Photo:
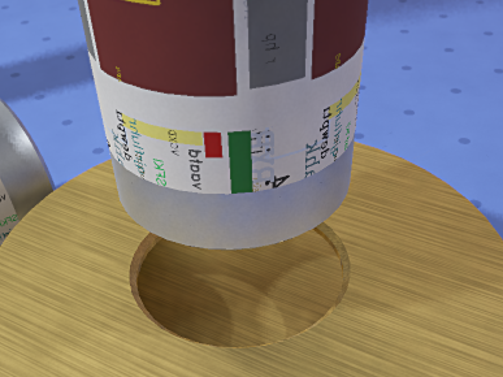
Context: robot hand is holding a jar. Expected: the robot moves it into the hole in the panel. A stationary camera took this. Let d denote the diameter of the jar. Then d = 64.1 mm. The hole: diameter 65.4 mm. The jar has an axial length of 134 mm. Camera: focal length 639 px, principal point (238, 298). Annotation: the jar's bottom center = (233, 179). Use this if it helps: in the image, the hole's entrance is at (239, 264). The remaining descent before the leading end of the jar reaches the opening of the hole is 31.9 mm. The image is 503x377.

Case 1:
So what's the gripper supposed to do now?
It's lined up and straight, so slide it straight in.
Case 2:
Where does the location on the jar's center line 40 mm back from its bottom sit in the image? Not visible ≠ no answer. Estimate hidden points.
(225, 37)
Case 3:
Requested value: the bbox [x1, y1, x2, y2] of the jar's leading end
[126, 124, 341, 249]
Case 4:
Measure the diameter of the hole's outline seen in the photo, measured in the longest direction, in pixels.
208 px
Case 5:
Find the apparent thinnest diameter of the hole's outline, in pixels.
139 px
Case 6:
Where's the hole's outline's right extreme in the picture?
(342, 258)
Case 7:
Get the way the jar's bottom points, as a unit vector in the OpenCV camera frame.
[0.04, 0.71, 0.71]
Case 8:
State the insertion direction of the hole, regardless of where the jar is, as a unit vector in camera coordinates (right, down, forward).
[0.04, 0.71, 0.71]
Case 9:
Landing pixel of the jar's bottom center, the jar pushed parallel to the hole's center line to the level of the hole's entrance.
(238, 264)
